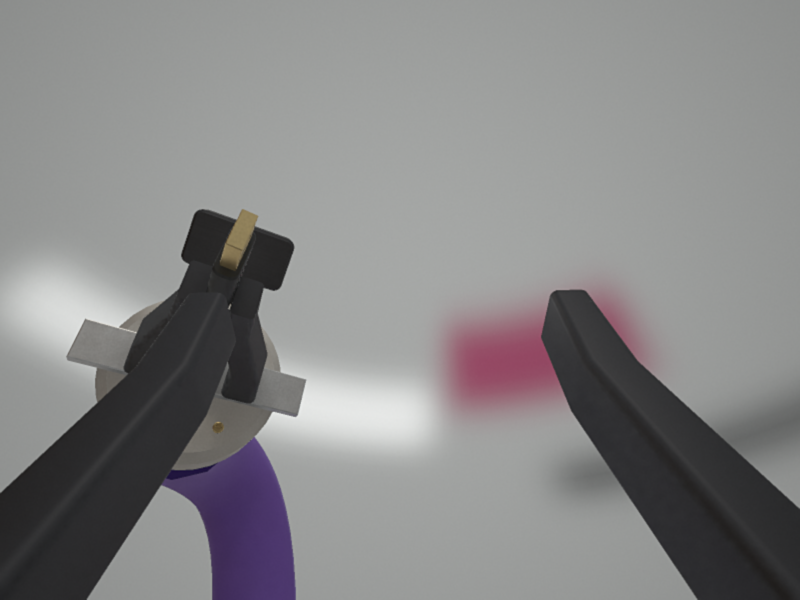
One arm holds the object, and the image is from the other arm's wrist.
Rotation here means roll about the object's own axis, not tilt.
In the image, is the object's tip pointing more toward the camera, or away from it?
Toward
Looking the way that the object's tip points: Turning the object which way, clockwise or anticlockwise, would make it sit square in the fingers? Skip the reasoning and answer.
Clockwise
